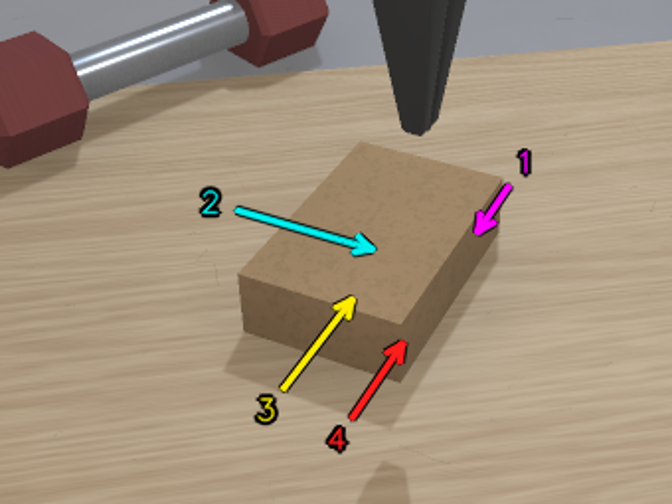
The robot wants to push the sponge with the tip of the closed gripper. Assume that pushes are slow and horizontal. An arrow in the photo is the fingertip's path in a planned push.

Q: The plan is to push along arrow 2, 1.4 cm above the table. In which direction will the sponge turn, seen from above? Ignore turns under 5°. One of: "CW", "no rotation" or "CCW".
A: no rotation
